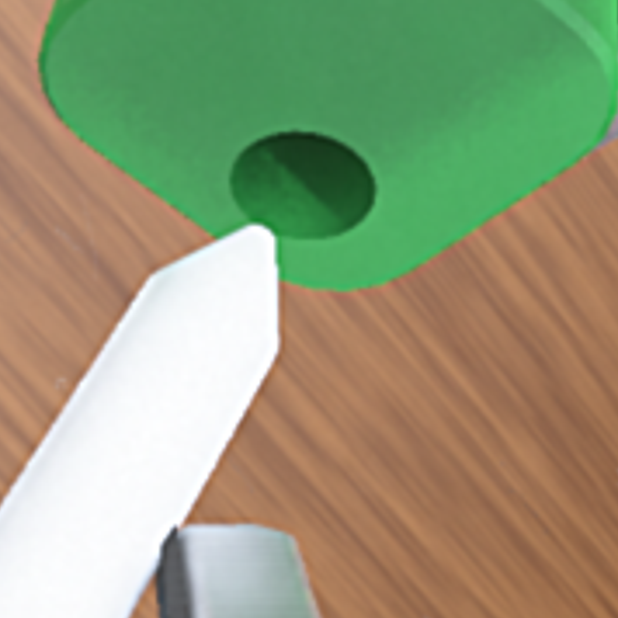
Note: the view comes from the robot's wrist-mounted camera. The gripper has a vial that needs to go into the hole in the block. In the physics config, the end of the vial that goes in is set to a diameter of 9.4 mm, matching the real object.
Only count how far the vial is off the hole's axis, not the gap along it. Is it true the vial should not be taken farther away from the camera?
No
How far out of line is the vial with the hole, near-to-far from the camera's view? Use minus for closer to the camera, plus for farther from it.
-3 mm
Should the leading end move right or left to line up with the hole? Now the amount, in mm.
Right, 2 mm
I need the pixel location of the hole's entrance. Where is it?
(302, 187)
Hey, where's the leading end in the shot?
(258, 239)
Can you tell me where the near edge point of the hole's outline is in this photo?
(311, 132)
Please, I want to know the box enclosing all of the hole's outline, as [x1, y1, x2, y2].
[229, 131, 375, 240]
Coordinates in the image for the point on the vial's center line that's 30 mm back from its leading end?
(57, 572)
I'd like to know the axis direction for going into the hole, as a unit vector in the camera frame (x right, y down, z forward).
[0.20, -0.66, 0.73]
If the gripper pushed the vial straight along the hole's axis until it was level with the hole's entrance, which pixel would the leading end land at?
(273, 152)
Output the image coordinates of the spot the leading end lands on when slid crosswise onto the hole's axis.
(289, 274)
